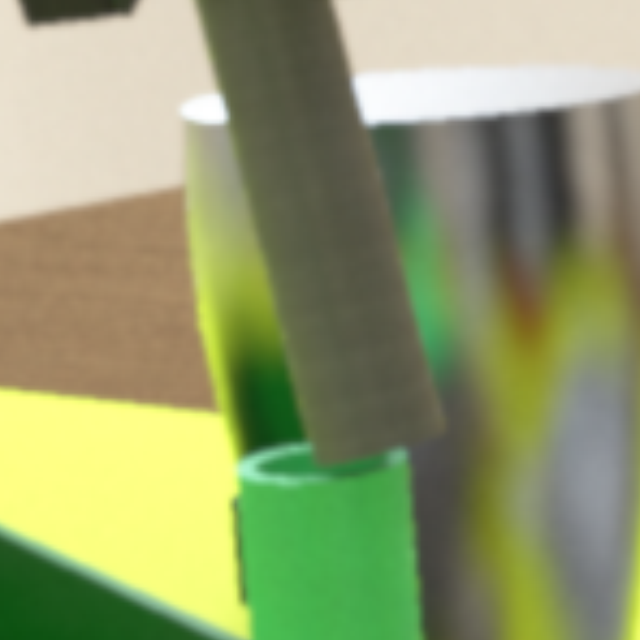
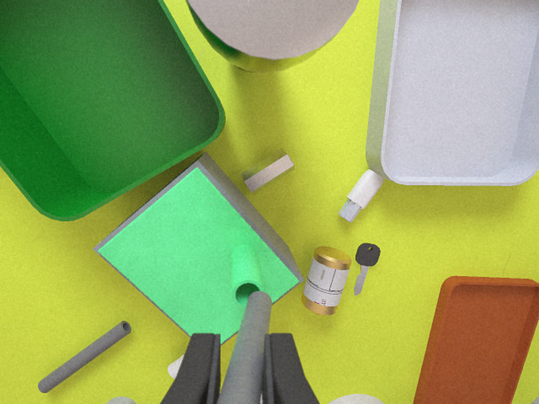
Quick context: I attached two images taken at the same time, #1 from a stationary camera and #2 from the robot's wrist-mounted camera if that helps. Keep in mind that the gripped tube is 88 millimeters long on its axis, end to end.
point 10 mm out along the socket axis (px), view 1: (312, 354)
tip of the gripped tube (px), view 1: (380, 447)
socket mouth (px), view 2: (248, 294)

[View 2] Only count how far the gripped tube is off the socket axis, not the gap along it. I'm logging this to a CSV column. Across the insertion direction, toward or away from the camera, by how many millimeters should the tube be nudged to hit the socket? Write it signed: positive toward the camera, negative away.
4

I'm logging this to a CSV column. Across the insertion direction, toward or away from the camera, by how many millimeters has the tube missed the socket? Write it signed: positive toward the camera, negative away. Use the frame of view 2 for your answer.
-4
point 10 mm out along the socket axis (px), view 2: (249, 305)
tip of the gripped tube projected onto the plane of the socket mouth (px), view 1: (382, 466)
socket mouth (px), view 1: (321, 461)

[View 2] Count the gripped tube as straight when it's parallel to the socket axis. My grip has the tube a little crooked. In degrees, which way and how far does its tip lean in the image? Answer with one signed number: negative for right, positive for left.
-9°

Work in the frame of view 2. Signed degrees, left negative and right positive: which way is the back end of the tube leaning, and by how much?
-9°
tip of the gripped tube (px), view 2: (259, 302)
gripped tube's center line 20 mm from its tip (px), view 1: (324, 232)
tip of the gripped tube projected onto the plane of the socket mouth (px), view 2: (259, 300)

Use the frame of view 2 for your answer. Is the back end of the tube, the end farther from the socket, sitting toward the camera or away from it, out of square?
Toward the camera
